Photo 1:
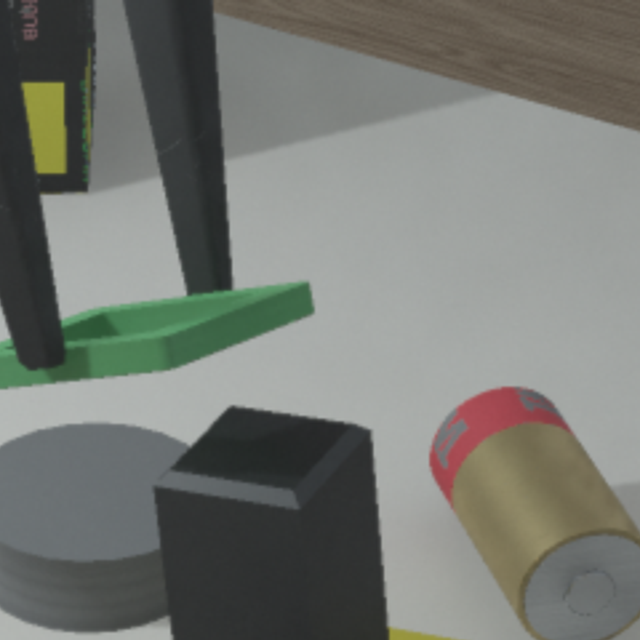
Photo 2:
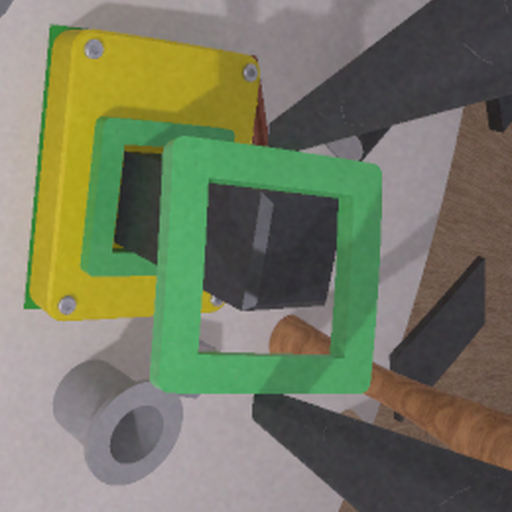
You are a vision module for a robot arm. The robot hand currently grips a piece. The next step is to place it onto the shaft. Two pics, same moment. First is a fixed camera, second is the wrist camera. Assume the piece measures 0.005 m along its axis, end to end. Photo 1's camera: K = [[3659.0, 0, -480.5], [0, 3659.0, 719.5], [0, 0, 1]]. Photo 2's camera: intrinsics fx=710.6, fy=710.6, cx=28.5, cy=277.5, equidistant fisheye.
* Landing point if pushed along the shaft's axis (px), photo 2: (224, 252)

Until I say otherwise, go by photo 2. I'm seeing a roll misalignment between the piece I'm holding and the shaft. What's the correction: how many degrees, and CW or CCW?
3° CCW
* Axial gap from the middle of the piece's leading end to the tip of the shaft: 13.3 mm
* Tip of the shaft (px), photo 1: (261, 446)
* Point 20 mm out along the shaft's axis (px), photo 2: (369, 283)

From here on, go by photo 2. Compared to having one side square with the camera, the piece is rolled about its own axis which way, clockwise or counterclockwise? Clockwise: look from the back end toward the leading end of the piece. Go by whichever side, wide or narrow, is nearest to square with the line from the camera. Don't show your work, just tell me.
Clockwise

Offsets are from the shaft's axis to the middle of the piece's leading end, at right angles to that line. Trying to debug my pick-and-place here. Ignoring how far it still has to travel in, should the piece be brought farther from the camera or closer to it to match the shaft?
Farther

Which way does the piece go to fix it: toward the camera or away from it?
Away from the camera, 20.8 mm.
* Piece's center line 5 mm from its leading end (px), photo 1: (128, 323)
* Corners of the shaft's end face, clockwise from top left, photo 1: (231, 405), (353, 423), (292, 490), (168, 470)
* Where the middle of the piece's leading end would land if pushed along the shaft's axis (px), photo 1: (142, 425)
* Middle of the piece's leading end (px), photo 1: (133, 354)

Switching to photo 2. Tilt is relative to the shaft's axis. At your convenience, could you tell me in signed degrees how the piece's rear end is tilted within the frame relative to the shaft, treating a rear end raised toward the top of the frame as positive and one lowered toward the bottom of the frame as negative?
+11°

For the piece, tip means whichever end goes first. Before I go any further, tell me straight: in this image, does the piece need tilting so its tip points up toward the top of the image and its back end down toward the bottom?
Yes
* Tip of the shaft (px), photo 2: (301, 255)
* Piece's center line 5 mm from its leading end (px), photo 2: (280, 271)

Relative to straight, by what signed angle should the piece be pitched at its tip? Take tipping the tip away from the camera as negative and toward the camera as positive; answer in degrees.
+18°

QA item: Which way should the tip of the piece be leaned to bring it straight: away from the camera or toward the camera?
The tip should be leaned 18° toward the camera.
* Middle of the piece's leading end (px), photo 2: (267, 271)
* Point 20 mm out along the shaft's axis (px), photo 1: (249, 336)
